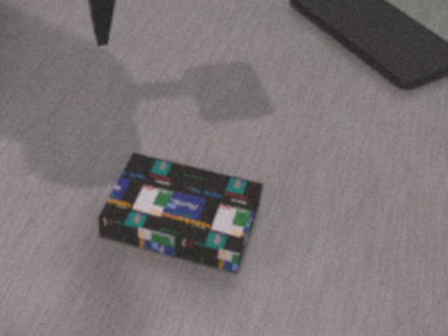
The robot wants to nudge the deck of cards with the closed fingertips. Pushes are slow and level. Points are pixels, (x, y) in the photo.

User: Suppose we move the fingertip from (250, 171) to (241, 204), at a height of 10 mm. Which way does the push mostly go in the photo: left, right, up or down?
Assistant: down

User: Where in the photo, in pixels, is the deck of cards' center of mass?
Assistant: (182, 209)

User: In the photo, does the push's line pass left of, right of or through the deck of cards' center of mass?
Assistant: Right of it

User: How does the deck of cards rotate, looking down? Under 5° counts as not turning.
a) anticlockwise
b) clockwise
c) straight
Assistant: b
